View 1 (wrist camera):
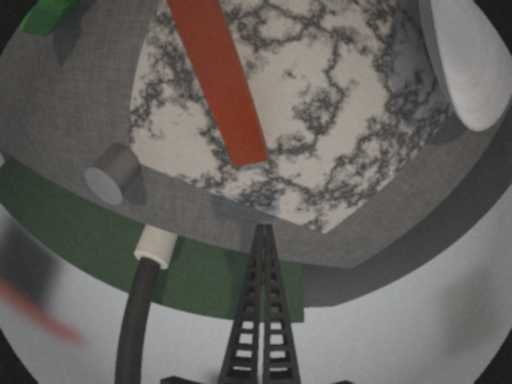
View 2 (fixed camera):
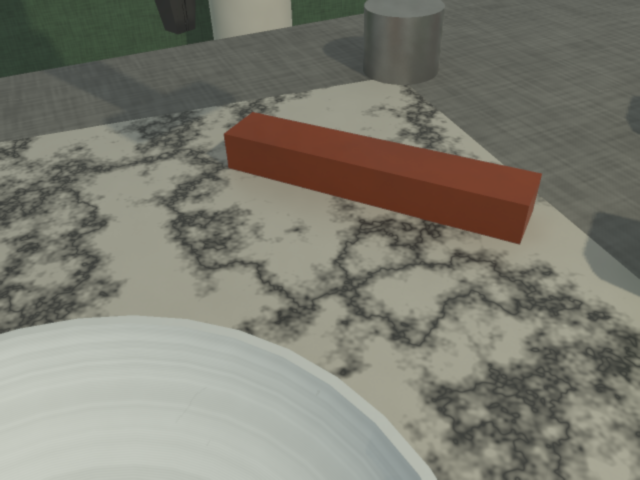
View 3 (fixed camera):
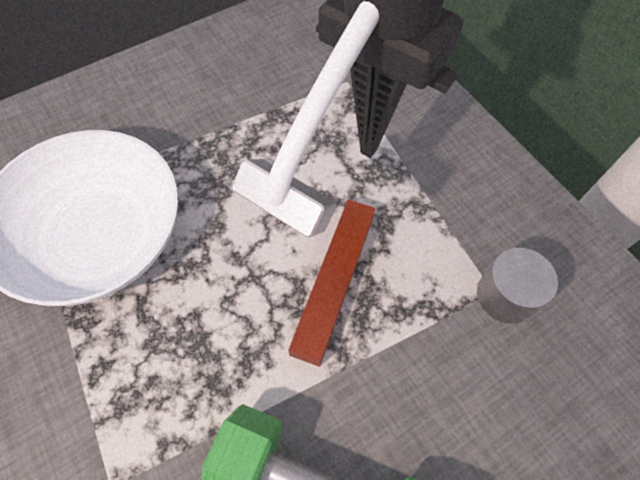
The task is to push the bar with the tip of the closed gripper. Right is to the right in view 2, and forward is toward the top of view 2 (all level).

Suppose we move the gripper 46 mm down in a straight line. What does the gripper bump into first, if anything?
Nothing
